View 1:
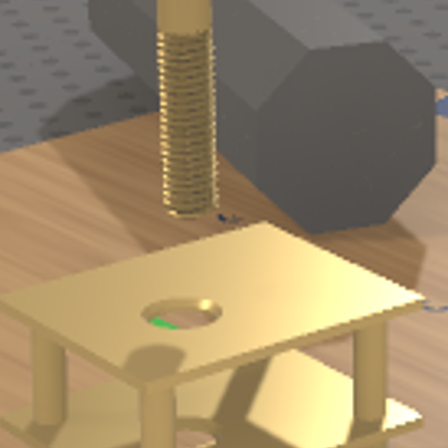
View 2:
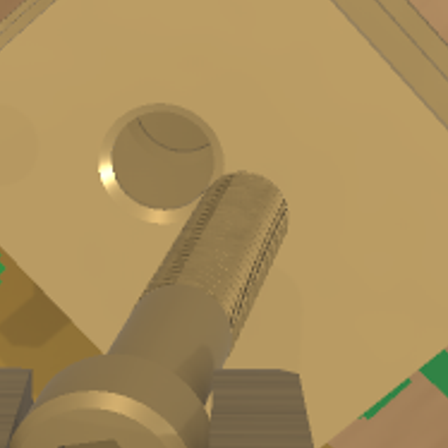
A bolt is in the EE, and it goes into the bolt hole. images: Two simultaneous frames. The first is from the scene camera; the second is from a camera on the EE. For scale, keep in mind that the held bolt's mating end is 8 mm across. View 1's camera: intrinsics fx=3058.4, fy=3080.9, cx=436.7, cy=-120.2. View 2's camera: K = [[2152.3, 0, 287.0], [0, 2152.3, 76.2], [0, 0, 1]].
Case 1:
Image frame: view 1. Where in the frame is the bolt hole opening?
[182, 313]
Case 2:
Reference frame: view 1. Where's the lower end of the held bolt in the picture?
[190, 207]
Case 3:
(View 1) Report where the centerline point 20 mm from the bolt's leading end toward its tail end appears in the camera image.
[186, 79]
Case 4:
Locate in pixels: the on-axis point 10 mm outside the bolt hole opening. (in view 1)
[181, 246]
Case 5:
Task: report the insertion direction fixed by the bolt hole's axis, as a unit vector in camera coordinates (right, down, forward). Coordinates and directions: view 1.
[-0.01, 0.97, 0.25]
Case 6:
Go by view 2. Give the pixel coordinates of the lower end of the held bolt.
[244, 213]
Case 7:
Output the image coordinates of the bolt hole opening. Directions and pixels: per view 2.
[161, 163]
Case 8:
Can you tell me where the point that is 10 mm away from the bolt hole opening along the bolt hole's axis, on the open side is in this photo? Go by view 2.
[149, 198]
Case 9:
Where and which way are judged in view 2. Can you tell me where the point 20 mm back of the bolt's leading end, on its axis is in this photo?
[201, 294]
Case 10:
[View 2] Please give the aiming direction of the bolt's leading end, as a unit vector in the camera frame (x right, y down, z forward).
[0.15, -0.25, 0.96]
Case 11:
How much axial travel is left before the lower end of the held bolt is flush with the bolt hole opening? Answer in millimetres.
13 mm
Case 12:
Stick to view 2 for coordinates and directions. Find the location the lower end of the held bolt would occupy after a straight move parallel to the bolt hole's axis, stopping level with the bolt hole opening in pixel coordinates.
[254, 169]
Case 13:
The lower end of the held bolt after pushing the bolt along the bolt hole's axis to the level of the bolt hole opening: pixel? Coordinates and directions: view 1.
[191, 290]
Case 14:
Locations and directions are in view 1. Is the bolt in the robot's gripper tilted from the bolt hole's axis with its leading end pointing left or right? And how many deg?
1° right
